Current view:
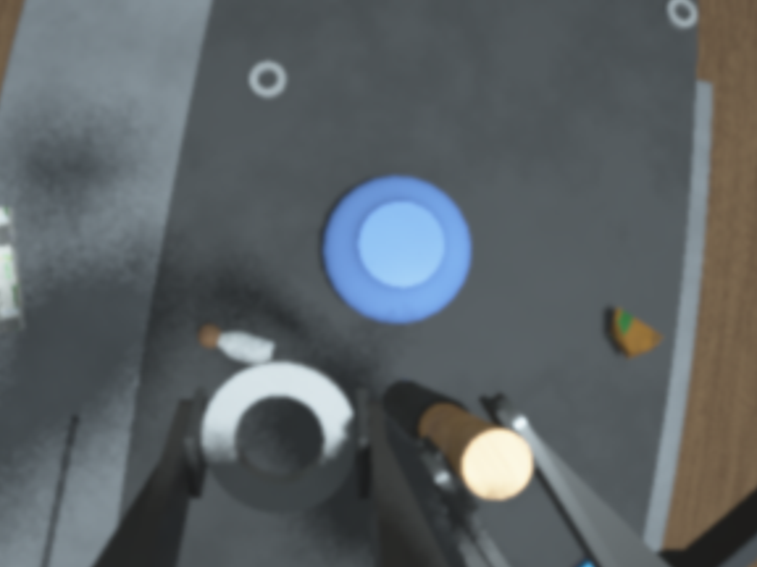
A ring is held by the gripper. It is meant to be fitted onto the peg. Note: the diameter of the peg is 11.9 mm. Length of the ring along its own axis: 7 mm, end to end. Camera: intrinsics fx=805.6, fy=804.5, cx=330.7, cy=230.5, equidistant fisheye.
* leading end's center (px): (281, 432)
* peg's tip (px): (497, 465)
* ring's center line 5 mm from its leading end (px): (279, 437)
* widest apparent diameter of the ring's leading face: 146 px
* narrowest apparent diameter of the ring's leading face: 142 px
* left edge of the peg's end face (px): (463, 466)
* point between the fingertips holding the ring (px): (281, 416)
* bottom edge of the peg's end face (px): (497, 498)
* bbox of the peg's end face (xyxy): [463, 430, 531, 499]
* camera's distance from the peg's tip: 13.9 cm
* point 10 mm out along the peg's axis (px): (511, 474)
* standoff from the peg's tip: 4 mm
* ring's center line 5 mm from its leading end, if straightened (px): (279, 436)
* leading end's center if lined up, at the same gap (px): (503, 468)
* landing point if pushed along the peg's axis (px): (282, 429)

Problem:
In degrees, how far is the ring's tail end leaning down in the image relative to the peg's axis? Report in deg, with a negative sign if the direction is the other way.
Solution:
3

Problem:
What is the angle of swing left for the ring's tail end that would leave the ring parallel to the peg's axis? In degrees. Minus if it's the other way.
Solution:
0

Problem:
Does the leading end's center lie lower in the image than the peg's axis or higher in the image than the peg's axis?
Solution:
higher

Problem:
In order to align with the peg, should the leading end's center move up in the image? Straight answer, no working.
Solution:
no
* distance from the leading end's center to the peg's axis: 37 mm
